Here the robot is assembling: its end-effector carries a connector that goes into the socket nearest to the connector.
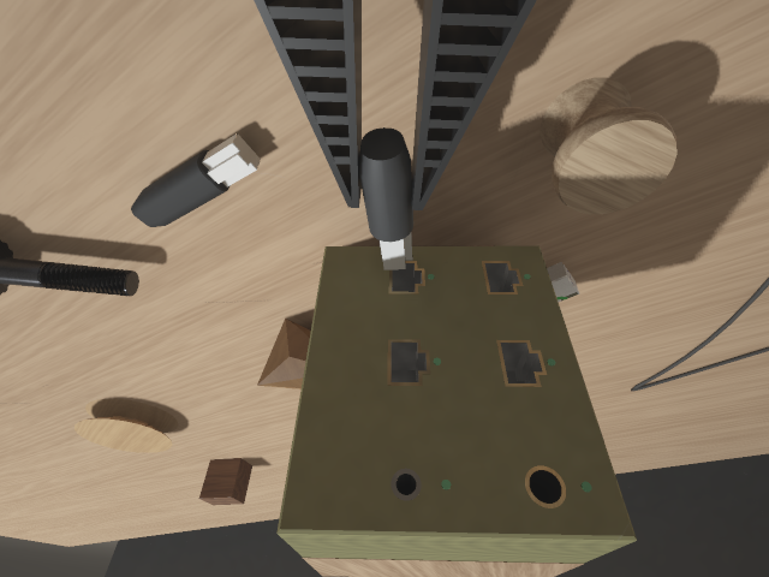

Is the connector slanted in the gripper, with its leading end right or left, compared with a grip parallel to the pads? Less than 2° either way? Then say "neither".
right
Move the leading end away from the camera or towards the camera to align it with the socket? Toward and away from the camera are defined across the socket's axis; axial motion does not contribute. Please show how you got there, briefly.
Leading end at (394, 255), socket at (403, 277)
Gap along the axis ≈ 3.2 mm
Pushed straight in, it lands at (394, 262)
Its miss has a component of 14.9 px away from the camera
Scale that way ≈ 2.29 px/mm
Offset = 14.9 / 2.29 = 6.5 mm
Final answer: towards
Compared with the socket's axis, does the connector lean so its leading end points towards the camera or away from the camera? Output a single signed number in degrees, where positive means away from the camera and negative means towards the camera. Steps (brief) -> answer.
If it were straight, the connector would be seen about 46° from end-on
It's seen about 37° from end-on
Its back end leans 46 - 37 = 9° towards the camera, so its leading end points away from the camera
Final answer: 9
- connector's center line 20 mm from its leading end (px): (389, 211)
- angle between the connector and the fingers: 16°
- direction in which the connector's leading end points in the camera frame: [0.09, 0.53, 0.84]
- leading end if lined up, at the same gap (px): (403, 270)
